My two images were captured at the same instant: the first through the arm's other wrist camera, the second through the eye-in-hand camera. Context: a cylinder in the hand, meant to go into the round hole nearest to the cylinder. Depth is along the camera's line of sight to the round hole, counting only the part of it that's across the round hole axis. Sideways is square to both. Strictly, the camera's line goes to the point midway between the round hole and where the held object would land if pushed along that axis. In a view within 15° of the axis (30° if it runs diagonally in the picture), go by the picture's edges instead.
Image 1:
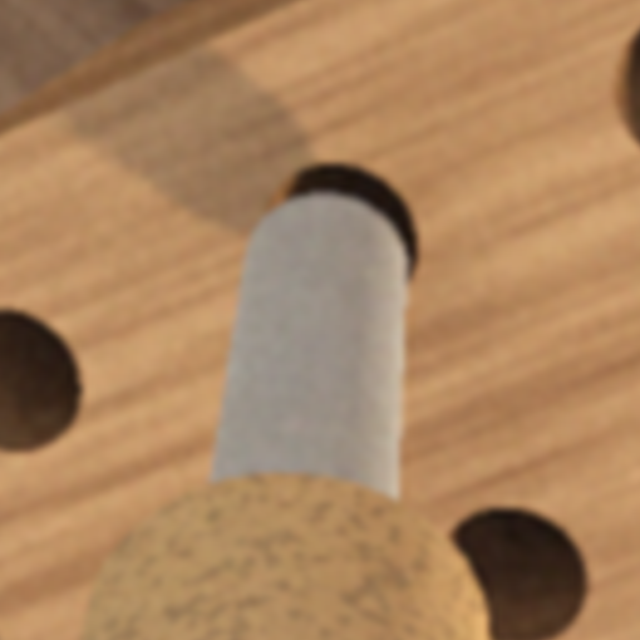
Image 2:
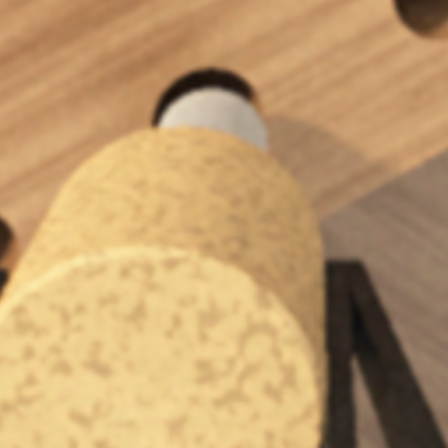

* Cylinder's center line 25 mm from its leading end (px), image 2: (198, 197)
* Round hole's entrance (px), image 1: (339, 240)
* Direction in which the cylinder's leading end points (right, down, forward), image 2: [-0.11, -0.11, 0.99]
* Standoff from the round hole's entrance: 7.2 mm
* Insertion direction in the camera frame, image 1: [0.11, -0.34, 0.94]
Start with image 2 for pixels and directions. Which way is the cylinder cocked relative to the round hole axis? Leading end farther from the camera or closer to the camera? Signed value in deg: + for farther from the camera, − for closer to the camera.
13
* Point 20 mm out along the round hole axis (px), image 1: (267, 322)
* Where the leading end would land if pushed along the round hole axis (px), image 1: (349, 239)
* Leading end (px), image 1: (325, 267)
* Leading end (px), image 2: (211, 144)
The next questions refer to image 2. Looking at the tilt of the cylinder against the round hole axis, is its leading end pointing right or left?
Right
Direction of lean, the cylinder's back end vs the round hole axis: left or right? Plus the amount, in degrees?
7° left
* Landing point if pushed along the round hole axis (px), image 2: (201, 122)
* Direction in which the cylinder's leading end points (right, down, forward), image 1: [-0.10, -0.49, 0.87]
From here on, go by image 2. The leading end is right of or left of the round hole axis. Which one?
Left
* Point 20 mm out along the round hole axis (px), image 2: (240, 185)
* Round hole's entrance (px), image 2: (208, 120)
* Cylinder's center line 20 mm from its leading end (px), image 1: (312, 399)
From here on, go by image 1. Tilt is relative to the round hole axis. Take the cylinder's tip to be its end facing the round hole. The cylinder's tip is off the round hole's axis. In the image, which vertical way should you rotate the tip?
Down
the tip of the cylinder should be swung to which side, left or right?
right
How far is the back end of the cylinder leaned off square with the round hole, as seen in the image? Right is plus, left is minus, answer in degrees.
12°
